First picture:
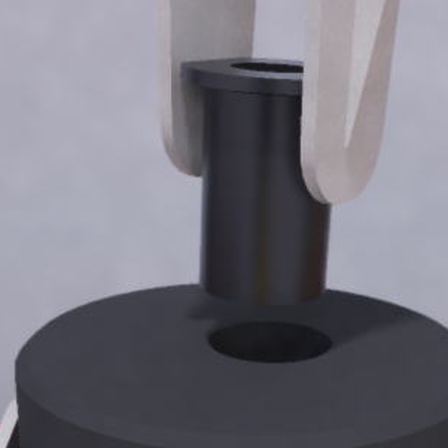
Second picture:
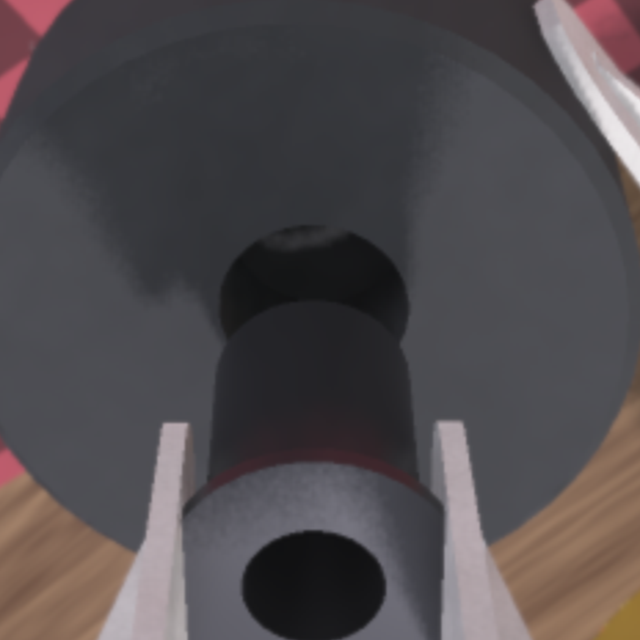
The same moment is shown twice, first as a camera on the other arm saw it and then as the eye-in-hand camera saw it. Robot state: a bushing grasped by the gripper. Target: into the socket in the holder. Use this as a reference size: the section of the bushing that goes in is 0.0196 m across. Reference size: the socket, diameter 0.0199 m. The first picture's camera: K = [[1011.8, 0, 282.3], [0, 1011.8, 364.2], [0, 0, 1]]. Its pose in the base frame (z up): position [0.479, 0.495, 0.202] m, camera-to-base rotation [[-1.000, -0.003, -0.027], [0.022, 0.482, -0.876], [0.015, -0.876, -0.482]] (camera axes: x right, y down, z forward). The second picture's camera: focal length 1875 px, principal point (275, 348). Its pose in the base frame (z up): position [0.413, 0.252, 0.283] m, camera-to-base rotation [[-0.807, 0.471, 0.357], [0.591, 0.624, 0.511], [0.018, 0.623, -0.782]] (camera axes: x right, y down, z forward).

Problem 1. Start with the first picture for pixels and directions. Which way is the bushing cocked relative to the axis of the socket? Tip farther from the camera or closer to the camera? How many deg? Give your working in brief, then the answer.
Tip at (262, 284)
30 mm back along its center line: (273, 84)
If it were straight, that would be at (267, 83)
The difference has a component of 0.4 px closer to the camera
At about 0.69 px/mm, that's 0.4 / 0.69 = 0.6 mm
Its tail end leans asin(0.6 / 30) = 1° that way, so its tip points farther from the camera
Answer: Farther, 1 degree

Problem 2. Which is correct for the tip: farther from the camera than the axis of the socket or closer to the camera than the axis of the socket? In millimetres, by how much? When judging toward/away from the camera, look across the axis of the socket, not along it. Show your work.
The first picture: tip at (262, 284), socket at (270, 341)
The second picture: tip at (312, 384), socket at (313, 309)
Let g be the gap along the axis, d the offset away from the first picture's camera, and s the offset to the right in the first picture
s ≈ -1.5 mm
In the first picture it looks 8.6 mm out along the axis: 0.94 g + 0.34 d = 8.6
In the second picture it looks 7.5 mm out along the axis: 0.51 g - 0.68 d - 0.53 s = 7.5
Solving: g = 10.0 mm, d = -2.4 mm
Answer: Closer, 2.4 mm

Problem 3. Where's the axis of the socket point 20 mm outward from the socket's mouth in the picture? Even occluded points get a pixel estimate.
(273, 217)

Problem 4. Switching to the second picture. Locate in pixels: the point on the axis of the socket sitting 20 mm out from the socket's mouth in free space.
(307, 415)

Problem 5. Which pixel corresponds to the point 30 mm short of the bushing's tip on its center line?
(313, 571)

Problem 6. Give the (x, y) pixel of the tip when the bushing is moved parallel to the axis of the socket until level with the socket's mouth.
(315, 332)

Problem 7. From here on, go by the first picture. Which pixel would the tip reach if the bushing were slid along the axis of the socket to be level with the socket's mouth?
(261, 346)

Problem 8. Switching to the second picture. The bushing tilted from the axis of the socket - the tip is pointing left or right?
Left

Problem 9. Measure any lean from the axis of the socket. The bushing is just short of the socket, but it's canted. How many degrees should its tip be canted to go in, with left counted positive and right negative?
-2°

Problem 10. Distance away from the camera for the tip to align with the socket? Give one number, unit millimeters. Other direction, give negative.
-2.8

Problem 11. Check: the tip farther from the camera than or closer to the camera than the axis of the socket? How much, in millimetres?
Farther, 2.8 mm
